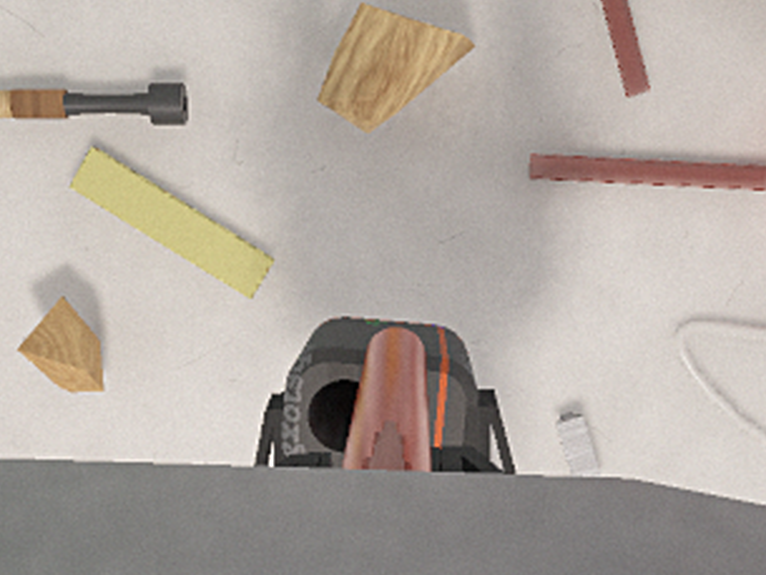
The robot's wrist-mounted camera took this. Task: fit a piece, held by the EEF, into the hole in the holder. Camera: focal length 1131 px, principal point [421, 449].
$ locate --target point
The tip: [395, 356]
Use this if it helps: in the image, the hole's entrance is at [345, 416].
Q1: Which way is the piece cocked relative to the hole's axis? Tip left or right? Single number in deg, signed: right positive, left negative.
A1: 0
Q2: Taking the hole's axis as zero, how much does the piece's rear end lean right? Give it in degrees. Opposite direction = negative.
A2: 0
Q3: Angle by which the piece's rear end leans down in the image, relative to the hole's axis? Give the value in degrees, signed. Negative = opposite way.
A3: 2
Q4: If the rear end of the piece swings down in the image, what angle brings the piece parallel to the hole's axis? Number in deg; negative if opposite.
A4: -2
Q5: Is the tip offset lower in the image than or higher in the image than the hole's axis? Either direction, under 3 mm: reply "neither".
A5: Higher
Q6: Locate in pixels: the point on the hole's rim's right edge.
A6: [382, 416]
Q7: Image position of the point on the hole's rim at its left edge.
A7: [307, 416]
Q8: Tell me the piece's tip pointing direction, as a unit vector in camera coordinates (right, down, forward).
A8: [-0.01, -0.27, 0.96]
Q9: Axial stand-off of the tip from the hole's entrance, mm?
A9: Hard to tell from nearly end-on: roughly 0 to 17 mm. A side view would help.
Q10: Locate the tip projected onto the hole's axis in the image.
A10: [344, 417]
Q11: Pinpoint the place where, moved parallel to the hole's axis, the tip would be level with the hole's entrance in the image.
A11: [395, 355]
